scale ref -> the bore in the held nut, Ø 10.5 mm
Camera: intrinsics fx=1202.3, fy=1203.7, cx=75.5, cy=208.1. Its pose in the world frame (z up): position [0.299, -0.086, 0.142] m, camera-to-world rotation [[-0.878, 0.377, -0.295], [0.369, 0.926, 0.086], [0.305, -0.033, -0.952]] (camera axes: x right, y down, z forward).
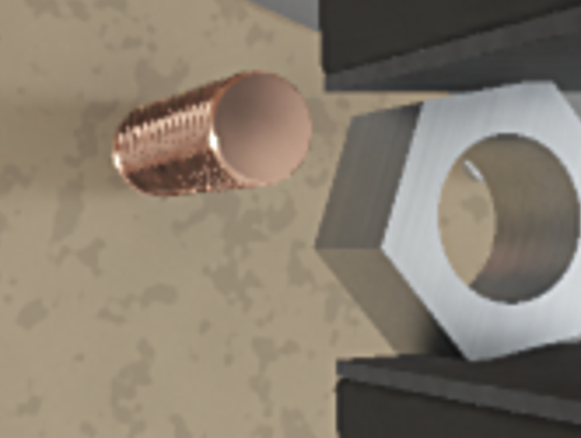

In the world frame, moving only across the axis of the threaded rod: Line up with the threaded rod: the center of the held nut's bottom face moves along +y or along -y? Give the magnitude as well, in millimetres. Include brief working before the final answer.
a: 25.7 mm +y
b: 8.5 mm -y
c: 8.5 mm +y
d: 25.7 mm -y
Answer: Move toward the bottom of the picture ≈ -8.5 mm, along [0.26, 0.96, 0.00]
Move to the far side ≈ -1.2 mm, along [-0.96, 0.26, 0.00]
y: -8.5 × 0.96 + -1.2 × 0.26 = -8.5 mm
Answer: b

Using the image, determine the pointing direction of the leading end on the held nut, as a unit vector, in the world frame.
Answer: [0.00, 0.00, -1.00]

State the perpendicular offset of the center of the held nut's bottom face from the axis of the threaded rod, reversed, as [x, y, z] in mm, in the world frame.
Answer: [-1.1, -8.6, 0.0]

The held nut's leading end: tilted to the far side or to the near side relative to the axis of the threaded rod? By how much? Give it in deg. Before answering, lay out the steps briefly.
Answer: Leading end at x=429, y=221
10 mm back along its center line: x=527, y=217
If it were straight, that would be at x=527, y=217
The difference has a component of 0.0 px to the near side
At about 13.97 px/mm, that's 0.0 / 13.97 = 0.0 mm
Its tail end leans asin(0.0 / 10) = 0° that way
Answer: 0°

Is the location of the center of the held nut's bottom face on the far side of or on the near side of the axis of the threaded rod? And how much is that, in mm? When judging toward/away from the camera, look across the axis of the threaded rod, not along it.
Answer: far side, 1.2 mm

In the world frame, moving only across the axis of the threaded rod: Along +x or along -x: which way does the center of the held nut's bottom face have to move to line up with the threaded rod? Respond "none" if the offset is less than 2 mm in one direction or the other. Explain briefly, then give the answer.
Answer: Move toward the bottom of the picture ≈ -8.5 mm, along [0.26, 0.96, 0.00]
Move to the far side ≈ -1.2 mm, along [-0.96, 0.26, 0.00]
x: -8.5 × 0.26 + -1.2 × -0.96 = -1.1 mm
Answer: none
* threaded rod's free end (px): x=262, y=127
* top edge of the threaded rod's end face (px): x=255, y=70
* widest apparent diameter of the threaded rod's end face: 115 px
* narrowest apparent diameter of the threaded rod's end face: 103 px
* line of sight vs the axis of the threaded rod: 27°
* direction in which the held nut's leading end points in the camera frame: [-0.31, 0.03, 0.95]
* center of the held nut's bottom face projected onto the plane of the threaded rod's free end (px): x=288, y=227
